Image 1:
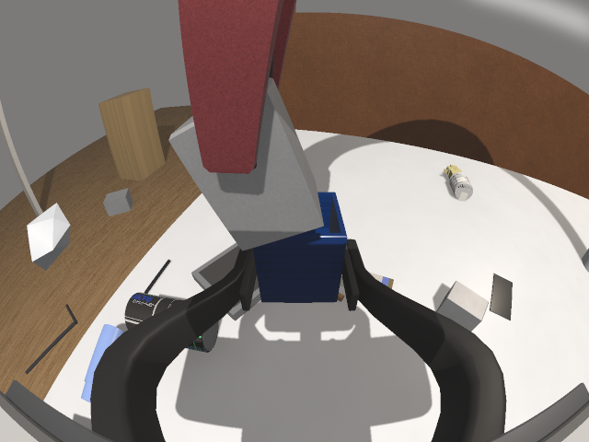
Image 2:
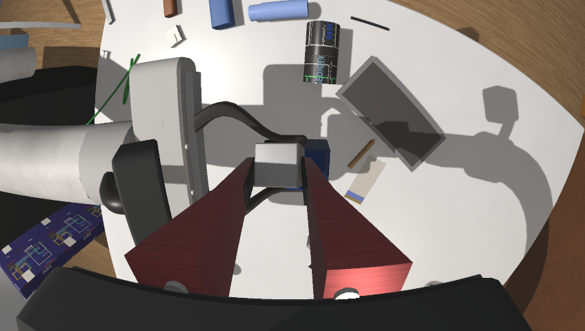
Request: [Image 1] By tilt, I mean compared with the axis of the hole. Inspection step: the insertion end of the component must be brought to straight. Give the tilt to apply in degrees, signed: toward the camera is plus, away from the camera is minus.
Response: 4.6°
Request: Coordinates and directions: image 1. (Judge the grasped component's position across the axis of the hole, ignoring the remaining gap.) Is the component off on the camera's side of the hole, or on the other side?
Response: the camera's side
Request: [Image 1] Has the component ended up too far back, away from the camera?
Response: No
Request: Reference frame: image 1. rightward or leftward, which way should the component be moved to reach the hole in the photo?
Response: rightward
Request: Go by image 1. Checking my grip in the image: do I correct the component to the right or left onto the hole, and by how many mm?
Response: Right, 5 mm
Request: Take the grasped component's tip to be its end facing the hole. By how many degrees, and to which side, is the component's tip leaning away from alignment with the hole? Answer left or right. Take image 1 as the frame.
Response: 20.5 degrees, right
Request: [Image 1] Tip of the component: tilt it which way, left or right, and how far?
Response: 20.5° to the left
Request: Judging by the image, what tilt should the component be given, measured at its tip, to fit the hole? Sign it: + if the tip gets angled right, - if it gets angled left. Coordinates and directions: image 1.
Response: -20.5°
